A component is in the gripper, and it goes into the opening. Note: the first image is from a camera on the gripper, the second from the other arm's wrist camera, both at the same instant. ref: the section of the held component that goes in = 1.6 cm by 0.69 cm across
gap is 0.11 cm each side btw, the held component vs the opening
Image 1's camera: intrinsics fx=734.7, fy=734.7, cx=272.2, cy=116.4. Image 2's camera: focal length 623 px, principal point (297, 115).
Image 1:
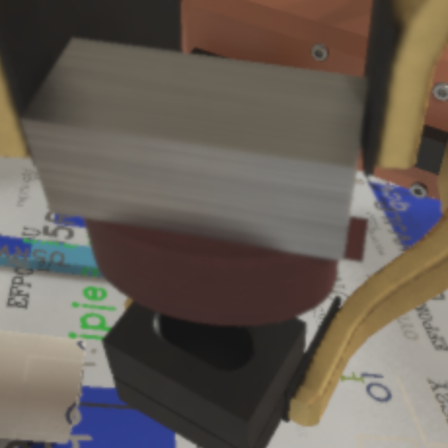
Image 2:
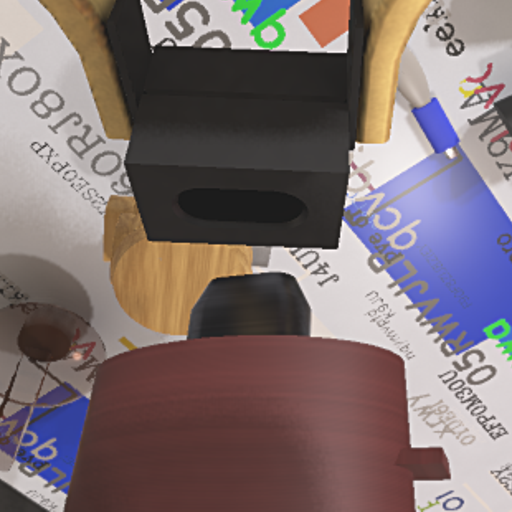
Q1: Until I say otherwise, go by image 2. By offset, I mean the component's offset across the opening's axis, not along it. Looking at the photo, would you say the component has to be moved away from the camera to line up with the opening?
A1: Yes

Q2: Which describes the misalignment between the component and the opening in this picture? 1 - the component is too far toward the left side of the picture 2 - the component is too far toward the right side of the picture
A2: 2

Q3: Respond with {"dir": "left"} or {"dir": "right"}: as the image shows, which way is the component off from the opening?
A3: {"dir": "right"}

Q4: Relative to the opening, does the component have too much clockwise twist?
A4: No.

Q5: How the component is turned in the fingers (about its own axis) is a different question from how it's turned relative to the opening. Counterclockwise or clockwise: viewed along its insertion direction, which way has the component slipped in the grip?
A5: It has slipped clockwise in the grip.

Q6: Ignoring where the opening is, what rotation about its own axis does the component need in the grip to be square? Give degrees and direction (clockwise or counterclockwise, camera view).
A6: 9.5° counterclockwise

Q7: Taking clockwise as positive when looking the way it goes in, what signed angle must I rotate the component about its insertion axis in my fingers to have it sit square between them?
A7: -9.5°
